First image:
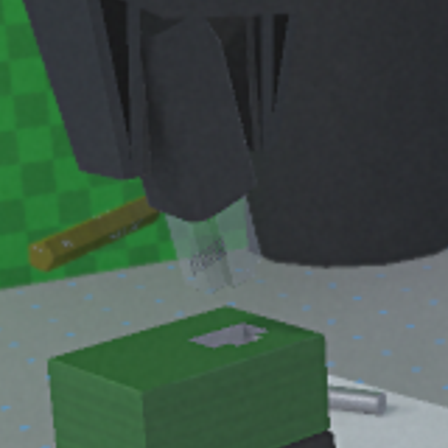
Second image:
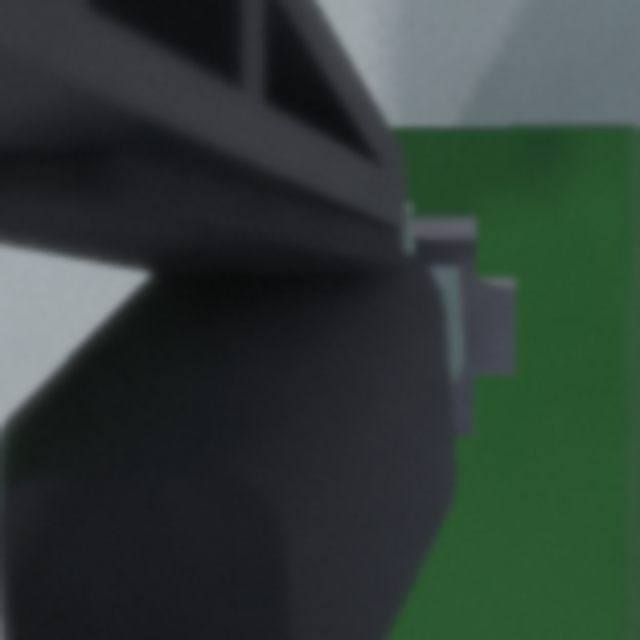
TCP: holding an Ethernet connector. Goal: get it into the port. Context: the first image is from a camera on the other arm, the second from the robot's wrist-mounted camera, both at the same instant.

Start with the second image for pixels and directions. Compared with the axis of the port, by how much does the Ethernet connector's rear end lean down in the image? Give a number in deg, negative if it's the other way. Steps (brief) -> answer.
Tip at (355, 315)
30 mm back along its center line: (234, 488)
If it were straight, that would be at (151, 277)
The difference has a component of 193.3 px down in the image
At about 23.5 px/mm, that's 193.3 / 23.5 = 8.2 mm
Its rear end leans asin(8.2 / 30) = 16° that way, so its tip points up in the image
Final answer: 16

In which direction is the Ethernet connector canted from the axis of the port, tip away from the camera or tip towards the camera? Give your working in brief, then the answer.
Tip at (355, 315)
30 mm back along its center line: (234, 488)
If it were straight, that would be at (151, 277)
The difference has a component of 107.5 px towards the camera
At about 22.41 px/mm, that's 107.5 / 22.41 = 4.8 mm
Its rear end leans asin(4.8 / 30) = 9° that way, so its tip points away from the camera
Final answer: away
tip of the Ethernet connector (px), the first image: (224, 272)
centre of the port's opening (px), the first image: (228, 335)
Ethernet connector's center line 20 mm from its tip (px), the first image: (195, 168)
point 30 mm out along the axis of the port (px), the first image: (216, 159)
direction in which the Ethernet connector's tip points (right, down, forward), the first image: [0.19, 0.82, 0.54]
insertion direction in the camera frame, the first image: [0.05, 0.96, 0.29]
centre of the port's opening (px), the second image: (414, 327)
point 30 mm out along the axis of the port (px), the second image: (235, 294)
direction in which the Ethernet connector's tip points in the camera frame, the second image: [0.13, -0.30, 0.95]
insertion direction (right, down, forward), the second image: [0.24, 0.00, 0.97]
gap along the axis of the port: 10.8 mm
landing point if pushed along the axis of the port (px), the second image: (413, 326)
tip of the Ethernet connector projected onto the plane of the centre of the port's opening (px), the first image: (228, 335)
